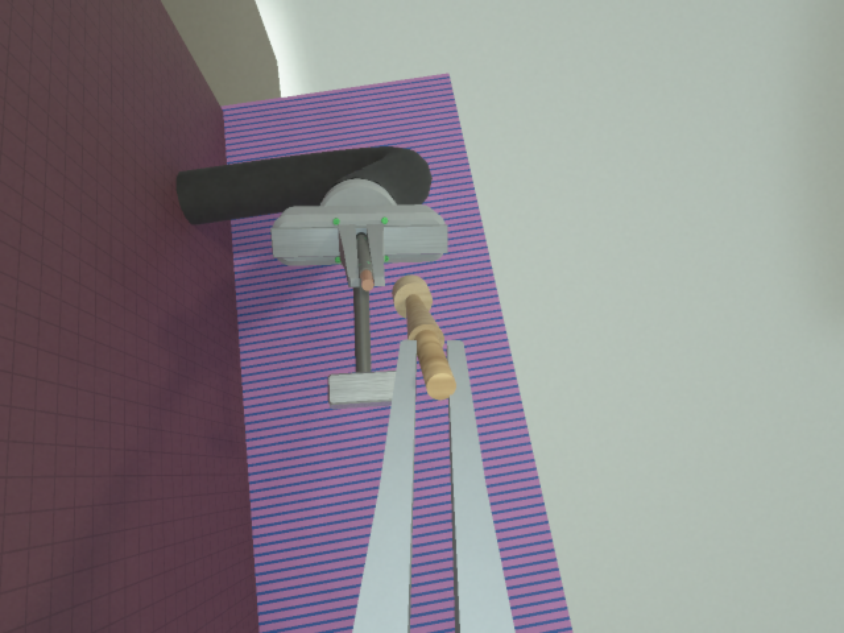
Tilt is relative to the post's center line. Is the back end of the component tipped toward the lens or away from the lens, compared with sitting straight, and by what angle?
Away from the lens, 2°
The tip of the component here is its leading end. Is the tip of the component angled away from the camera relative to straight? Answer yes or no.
no
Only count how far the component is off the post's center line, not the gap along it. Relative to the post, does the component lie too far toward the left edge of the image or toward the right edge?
It lies too far toward the right edge.
